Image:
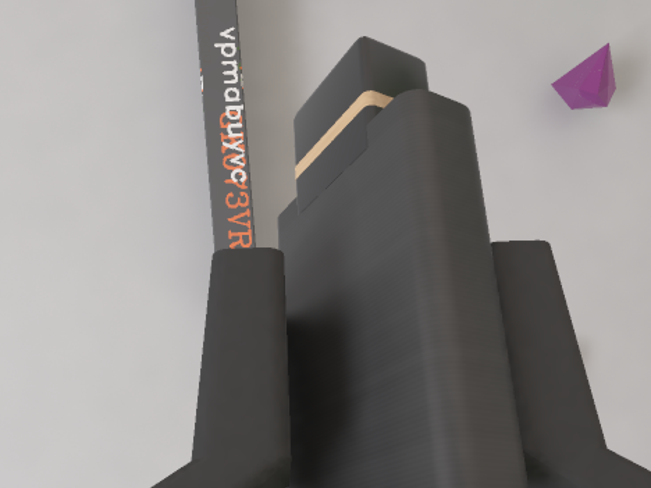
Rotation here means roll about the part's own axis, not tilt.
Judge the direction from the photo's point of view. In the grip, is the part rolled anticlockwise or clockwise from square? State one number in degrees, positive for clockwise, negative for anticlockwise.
+28
